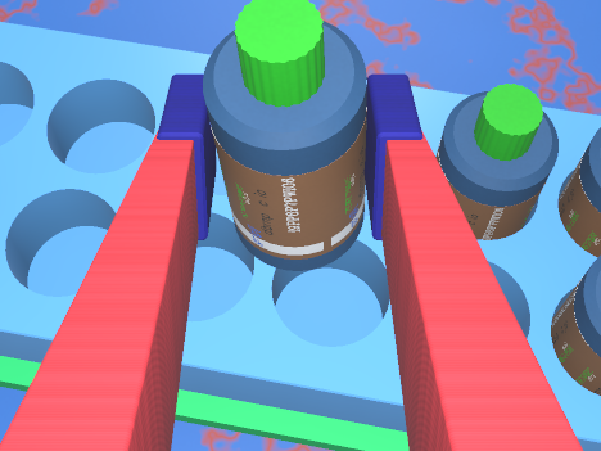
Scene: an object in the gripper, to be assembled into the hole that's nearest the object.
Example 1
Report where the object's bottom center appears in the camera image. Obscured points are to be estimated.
(299, 214)
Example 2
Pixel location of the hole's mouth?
(331, 288)
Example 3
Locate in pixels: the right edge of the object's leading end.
(354, 216)
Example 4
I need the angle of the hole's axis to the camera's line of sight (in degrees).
20°
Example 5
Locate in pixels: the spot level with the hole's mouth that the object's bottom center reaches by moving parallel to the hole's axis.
(297, 286)
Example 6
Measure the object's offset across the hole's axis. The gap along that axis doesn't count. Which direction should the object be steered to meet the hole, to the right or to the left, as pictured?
It should be steered to the right.
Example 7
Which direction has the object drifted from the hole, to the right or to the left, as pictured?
It has drifted to the left.
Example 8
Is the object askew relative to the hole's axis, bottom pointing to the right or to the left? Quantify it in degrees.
Right, 3°
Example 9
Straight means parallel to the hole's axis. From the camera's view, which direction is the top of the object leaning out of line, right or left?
Left
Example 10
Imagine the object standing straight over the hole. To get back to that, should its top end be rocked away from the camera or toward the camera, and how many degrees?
Toward the camera, 2 degrees.
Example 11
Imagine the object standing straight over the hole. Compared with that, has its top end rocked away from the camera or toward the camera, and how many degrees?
Away from the camera, 2 degrees.
